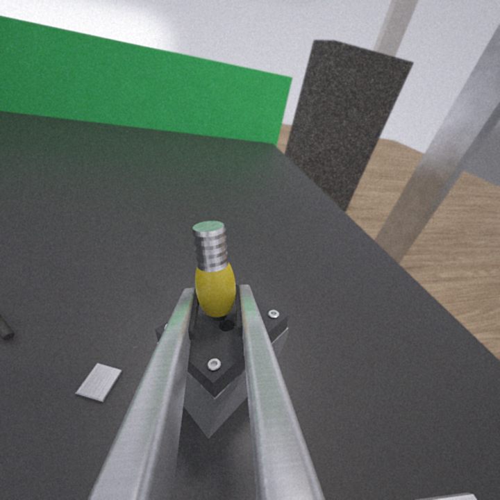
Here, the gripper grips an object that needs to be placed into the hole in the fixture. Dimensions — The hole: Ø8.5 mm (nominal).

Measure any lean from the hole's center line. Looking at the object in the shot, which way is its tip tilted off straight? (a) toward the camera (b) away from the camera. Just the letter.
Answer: a

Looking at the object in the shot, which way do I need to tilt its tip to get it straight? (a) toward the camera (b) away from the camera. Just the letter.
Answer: b

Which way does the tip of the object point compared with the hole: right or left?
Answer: Right

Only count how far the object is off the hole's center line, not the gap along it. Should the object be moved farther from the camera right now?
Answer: No

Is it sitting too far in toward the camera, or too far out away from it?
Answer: Too far out away from it

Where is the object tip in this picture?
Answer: (219, 316)

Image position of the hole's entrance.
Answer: (226, 325)

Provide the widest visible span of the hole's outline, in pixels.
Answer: 17

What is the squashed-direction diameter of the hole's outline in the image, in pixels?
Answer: 12

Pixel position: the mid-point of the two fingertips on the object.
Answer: (217, 289)

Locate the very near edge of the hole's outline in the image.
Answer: (227, 331)

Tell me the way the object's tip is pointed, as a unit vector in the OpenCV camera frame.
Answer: [0.04, 0.90, 0.44]

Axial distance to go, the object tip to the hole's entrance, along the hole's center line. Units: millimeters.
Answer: 2.4 mm

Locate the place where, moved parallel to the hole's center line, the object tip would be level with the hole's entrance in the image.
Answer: (219, 319)

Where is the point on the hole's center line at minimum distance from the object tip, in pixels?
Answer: (226, 321)
